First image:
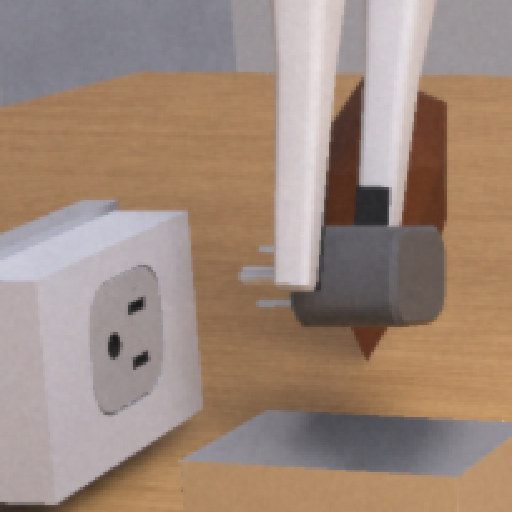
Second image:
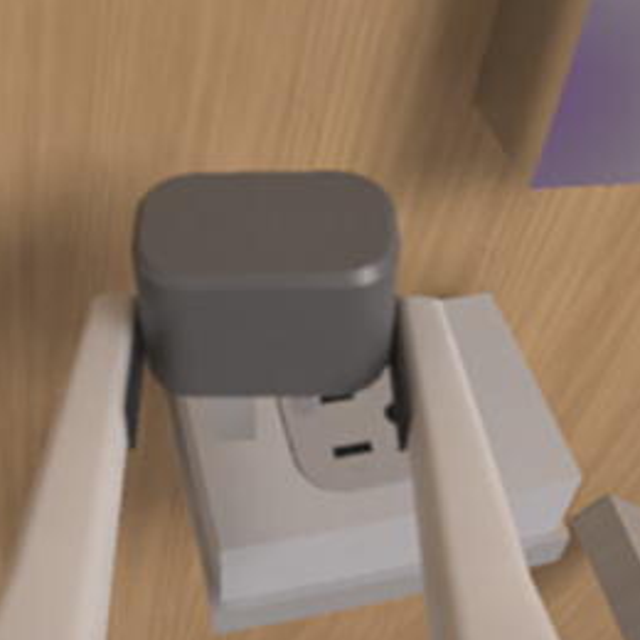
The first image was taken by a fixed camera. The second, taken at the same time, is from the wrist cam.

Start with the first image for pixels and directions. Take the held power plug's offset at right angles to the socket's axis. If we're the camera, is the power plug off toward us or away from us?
away from us
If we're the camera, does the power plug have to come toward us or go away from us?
toward us
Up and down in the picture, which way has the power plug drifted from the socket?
Up
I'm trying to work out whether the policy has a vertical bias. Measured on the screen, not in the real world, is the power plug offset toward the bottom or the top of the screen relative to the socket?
Top
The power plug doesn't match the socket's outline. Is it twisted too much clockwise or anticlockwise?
clockwise
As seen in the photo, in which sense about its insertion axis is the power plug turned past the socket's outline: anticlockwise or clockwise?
clockwise
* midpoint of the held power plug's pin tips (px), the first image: [253, 276]
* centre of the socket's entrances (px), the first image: [127, 338]
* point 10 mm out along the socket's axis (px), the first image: [167, 339]
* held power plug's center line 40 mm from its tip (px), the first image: [417, 275]
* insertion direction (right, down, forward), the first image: [-0.97, 0.02, 0.23]
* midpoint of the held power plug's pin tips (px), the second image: [268, 406]
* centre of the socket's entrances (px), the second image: [369, 418]
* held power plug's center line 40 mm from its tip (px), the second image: [265, 225]
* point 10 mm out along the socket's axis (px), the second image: [375, 384]
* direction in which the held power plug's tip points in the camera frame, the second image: [0.05, 0.71, 0.71]
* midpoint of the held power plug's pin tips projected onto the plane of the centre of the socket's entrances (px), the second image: [265, 478]
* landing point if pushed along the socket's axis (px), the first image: [170, 275]
